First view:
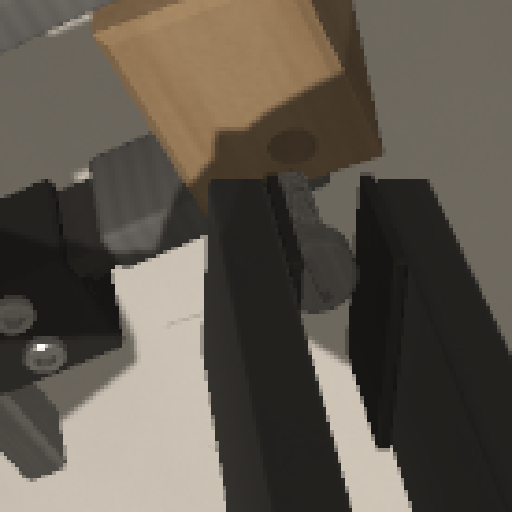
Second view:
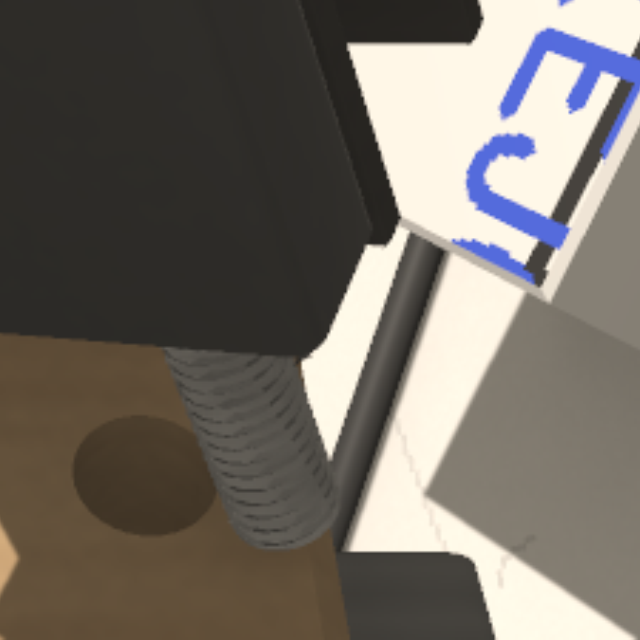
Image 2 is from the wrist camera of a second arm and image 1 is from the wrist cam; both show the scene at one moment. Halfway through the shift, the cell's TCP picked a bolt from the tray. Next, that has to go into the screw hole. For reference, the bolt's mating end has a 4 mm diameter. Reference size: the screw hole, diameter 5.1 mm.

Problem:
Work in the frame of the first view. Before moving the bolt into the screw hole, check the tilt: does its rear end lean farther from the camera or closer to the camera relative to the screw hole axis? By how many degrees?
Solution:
closer, 22°
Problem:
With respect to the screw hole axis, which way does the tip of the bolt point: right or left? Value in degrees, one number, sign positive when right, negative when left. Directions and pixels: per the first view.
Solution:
-4
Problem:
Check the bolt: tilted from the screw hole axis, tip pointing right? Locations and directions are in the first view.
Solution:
no
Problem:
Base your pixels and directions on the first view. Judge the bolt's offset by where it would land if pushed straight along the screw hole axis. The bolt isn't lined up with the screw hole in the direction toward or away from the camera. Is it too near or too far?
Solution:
Too far
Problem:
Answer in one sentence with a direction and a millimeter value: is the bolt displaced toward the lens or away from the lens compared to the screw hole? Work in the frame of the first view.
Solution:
It is displaced 5.0 mm away from the lens.
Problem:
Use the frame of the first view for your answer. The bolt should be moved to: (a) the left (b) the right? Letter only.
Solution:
b
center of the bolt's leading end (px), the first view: [290, 187]
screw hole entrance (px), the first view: [292, 147]
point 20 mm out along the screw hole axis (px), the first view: [315, 299]
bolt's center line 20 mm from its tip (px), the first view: [317, 277]
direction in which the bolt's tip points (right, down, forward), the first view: [-0.07, -0.44, 0.90]
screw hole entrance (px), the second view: [145, 474]
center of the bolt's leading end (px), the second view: [286, 509]
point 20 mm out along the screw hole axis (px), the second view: [188, 53]
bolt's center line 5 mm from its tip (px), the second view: [246, 404]
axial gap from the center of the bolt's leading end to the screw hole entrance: 0.8 mm
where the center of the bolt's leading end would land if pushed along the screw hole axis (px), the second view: [283, 523]
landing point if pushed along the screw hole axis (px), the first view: [289, 181]
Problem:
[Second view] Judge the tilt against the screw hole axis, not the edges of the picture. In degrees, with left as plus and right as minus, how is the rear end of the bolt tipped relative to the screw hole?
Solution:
+21°
